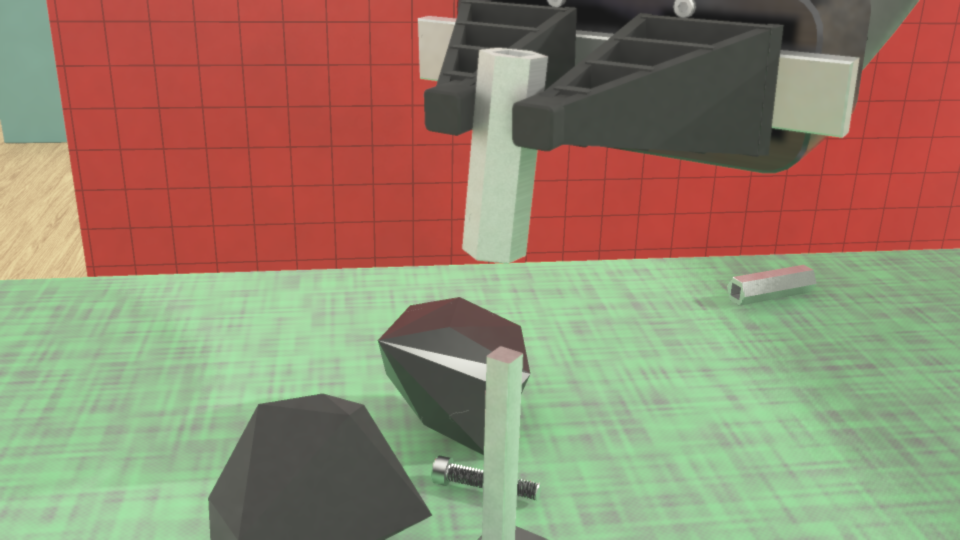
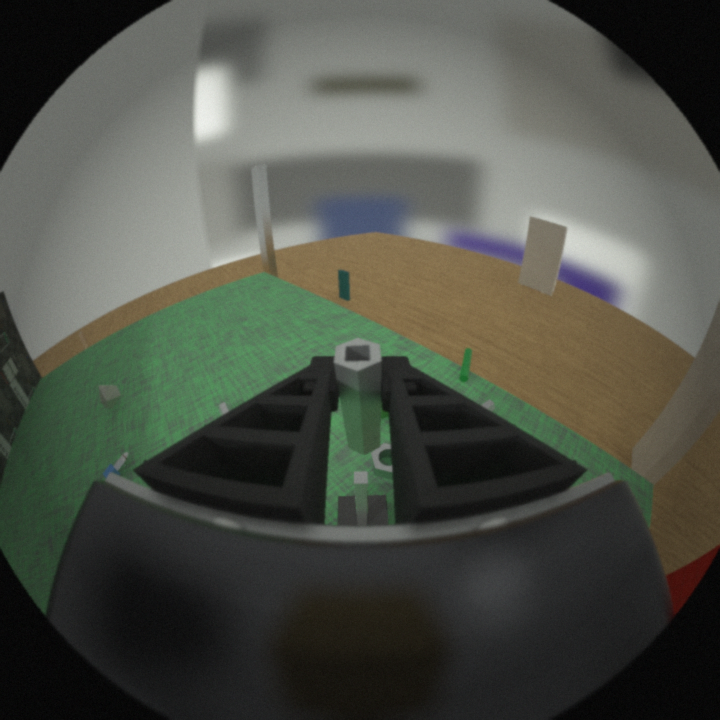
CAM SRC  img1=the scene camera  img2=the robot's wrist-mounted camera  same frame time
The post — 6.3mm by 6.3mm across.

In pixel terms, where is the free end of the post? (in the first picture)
(504, 354)

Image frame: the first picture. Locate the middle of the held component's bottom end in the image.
(493, 253)

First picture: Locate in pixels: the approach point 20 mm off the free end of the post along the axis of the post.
(507, 275)

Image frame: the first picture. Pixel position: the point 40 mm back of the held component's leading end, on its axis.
(512, 69)

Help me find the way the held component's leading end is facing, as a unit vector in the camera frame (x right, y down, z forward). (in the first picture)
[-0.09, 0.93, 0.35]

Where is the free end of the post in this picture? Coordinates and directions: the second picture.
(360, 477)

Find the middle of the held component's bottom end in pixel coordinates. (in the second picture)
(364, 440)

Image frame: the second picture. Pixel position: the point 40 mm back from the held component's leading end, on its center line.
(358, 362)

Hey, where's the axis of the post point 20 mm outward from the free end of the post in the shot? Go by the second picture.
(359, 455)

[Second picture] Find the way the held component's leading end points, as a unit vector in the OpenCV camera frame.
[0.05, 0.76, 0.64]

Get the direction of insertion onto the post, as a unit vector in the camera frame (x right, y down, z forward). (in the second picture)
[0.02, 0.81, 0.59]

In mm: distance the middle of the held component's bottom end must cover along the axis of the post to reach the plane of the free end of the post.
25.9 mm

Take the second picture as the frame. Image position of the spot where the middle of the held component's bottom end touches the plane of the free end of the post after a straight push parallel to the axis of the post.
(364, 471)

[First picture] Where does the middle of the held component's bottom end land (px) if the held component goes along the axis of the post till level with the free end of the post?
(490, 358)

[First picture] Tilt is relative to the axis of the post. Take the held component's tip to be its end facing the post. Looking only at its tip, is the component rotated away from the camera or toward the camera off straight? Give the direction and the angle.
Toward the camera, 2°

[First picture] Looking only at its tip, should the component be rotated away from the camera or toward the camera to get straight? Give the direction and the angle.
Away from the camera, 2°

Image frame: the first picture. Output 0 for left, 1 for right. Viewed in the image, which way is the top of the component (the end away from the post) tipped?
1

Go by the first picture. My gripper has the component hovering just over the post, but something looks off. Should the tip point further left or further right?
Further right.

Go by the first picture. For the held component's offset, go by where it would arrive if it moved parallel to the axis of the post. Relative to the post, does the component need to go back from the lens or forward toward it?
Back from the lens, 1.7 mm.

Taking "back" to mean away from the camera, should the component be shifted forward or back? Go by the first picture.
back
